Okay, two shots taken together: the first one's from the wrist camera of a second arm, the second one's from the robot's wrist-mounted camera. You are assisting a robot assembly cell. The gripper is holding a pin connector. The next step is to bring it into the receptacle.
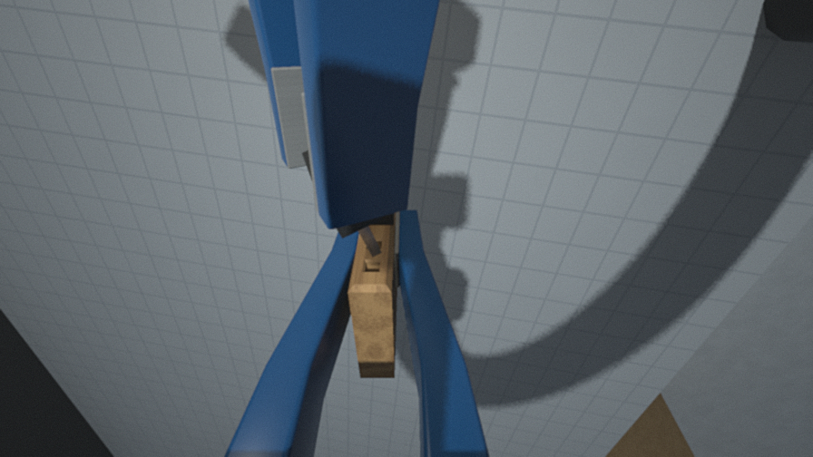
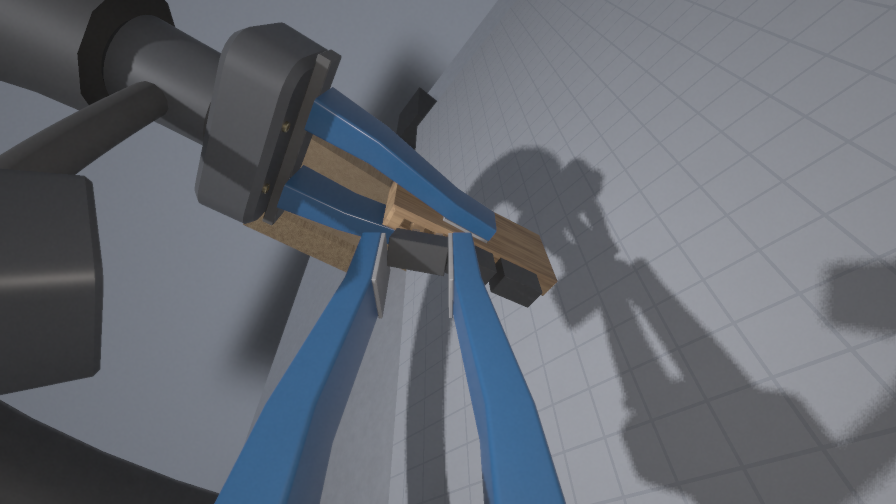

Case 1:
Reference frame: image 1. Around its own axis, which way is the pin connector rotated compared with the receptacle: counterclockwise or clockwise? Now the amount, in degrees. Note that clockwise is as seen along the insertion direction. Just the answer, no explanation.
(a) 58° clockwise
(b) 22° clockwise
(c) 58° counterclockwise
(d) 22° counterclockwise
d
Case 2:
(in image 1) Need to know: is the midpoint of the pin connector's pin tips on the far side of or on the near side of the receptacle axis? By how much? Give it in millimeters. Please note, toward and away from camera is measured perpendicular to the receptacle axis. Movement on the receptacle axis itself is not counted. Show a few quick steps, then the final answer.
Image 1: tip at [370, 239], receptacle at [373, 254]
Image 2: tip at [427, 234], receptacle at [417, 230]
Let g be the gap along the axis, d the offset away from image 1's camera, and s the offset to the right in image 1
s ≈ -1.0 mm
In image 1 it looks 5.2 mm out along the axis: 0.77 g + 0.63 d = 5.2
In image 2 it looks 5.3 mm across the axis (right is positive): 0.96 d - 0.3 s = 5.3
Solving: g = 2.5 mm, d = 5.2 mm
So: far side, 5.2 mm
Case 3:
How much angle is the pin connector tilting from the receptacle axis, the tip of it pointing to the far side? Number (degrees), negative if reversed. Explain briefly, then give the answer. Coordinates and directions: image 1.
Tip at [370, 239]
10 mm back along its center line: [360, 222]
If it were straight, that would be at [368, 216]
The difference has a component of 3.6 px to the near side
At about 1.62 px/mm, that's 3.6 / 1.62 = 2.2 mm
Its rear end leans asin(2.2 / 10) = 13° that way, so its tip points to the far side
So: 13
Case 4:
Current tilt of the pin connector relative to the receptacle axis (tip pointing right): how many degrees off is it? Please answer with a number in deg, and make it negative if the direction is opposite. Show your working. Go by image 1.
Tip at [370, 239]
10 mm back along its center line: [360, 222]
If it were straight, that would be at [368, 216]
The difference has a component of 7.7 px left
At about 2.98 px/mm, that's 7.7 / 2.98 = 2.6 mm
Its rear end leans asin(2.6 / 10) = 15° that way, so its tip points right
So: 15
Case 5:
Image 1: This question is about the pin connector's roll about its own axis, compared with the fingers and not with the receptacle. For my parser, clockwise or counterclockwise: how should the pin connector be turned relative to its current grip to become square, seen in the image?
counterclockwise
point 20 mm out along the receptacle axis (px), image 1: [370, 205]
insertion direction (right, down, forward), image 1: [0.00, 0.82, 0.57]
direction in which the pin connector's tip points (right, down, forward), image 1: [0.23, 0.62, 0.75]
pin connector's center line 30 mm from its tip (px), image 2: [418, 253]
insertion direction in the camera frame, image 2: [-0.03, -0.61, 0.79]
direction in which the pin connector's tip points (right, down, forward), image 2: [0.08, -0.31, 0.95]
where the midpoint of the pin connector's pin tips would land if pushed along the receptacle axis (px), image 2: [427, 231]
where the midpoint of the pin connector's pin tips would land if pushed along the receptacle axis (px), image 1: [370, 245]
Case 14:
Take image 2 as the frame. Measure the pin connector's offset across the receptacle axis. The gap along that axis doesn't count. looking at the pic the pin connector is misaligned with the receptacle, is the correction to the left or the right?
to the left
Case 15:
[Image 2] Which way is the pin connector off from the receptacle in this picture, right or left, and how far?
Right, 5.2 mm
